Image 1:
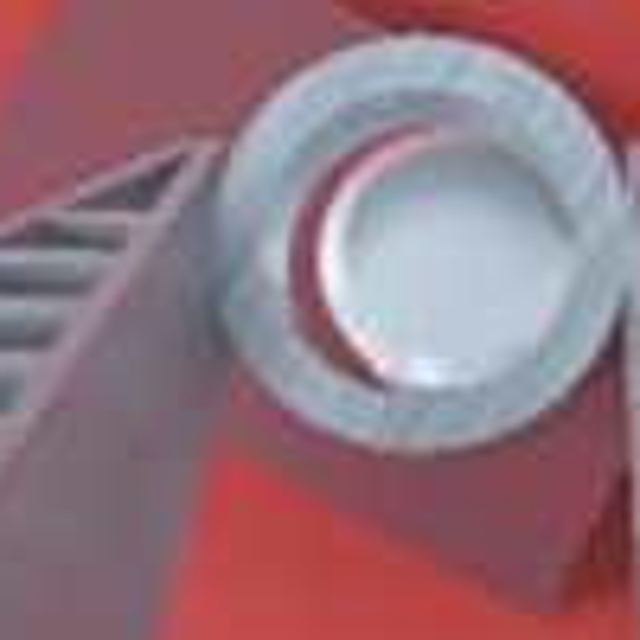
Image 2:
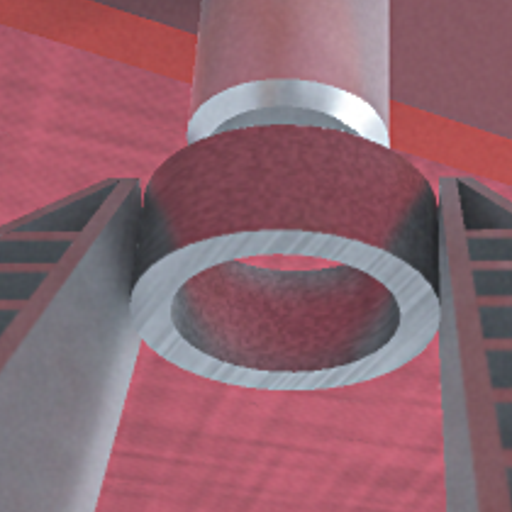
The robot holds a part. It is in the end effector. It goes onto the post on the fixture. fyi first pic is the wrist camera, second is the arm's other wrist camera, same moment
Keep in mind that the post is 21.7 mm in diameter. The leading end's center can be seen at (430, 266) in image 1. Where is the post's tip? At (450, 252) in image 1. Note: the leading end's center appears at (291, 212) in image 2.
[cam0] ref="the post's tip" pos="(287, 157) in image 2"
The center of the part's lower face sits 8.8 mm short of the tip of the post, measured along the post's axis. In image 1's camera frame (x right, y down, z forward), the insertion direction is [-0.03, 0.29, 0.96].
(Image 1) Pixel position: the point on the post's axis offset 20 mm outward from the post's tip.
(433, 206)
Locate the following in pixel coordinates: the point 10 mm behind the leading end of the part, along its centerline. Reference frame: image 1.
(420, 245)
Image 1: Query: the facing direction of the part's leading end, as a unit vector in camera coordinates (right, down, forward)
[-0.03, 0.28, 0.96]
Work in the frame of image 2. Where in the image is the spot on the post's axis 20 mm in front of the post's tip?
(278, 321)
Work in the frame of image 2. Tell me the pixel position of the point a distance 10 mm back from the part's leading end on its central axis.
(287, 296)
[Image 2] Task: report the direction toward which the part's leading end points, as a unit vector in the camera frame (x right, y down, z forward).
[-0.02, -0.77, 0.64]
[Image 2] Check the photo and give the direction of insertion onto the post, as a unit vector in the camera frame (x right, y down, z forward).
[-0.02, -0.77, 0.64]
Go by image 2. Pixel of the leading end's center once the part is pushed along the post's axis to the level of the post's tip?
(295, 143)
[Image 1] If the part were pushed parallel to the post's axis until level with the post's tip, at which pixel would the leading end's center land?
(437, 283)
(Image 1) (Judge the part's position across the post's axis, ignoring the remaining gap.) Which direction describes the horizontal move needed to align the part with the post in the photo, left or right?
Right
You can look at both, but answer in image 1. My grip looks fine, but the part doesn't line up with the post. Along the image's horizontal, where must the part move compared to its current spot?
To the right of it.
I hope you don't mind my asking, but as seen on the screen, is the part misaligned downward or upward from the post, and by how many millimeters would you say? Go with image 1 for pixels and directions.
Downward, 3 mm
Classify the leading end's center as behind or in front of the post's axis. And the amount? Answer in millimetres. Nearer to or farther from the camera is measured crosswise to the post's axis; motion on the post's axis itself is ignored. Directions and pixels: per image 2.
3 mm in front
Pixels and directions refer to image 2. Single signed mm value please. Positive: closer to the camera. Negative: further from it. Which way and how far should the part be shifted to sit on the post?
-3
